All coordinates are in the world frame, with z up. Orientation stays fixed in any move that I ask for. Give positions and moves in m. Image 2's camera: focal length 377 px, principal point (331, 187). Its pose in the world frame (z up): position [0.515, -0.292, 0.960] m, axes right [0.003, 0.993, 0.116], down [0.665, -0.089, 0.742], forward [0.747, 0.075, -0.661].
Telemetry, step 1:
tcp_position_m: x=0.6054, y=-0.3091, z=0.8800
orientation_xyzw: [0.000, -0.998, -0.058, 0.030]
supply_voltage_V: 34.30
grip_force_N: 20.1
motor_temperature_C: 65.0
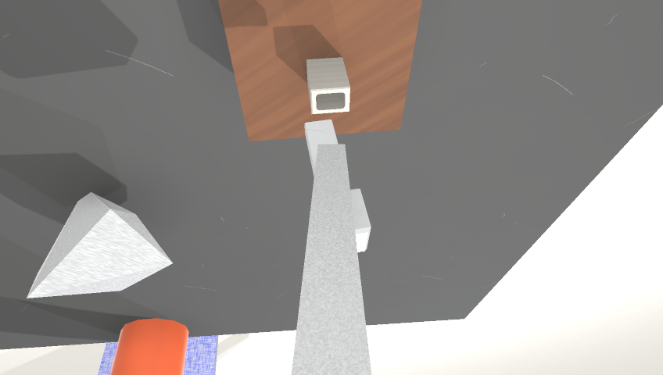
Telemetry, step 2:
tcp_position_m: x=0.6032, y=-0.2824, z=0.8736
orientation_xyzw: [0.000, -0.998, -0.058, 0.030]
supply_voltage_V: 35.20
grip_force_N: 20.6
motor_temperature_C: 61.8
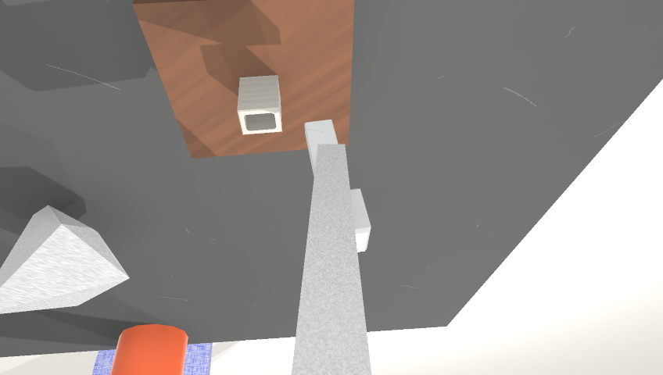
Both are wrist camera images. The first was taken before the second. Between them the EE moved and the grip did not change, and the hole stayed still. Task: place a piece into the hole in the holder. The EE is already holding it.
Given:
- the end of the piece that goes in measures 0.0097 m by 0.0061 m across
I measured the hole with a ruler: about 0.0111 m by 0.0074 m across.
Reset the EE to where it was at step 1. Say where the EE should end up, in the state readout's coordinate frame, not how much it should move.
x=0.6054, y=-0.3091, z=0.8800
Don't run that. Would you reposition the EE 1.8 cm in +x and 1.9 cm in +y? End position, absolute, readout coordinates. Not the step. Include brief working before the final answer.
Now at x=0.6032, y=-0.2824, z=0.8736
Move by x=0.0180, y=0.0190, z=0.0000
x: 0.6032 + 0.0180 = 0.6212
y: -0.2824 + 0.0190 = -0.2634
z: 0.8736 + 0.0000 = 0.8736
Final answer: x=0.6212, y=-0.2634, z=0.8736
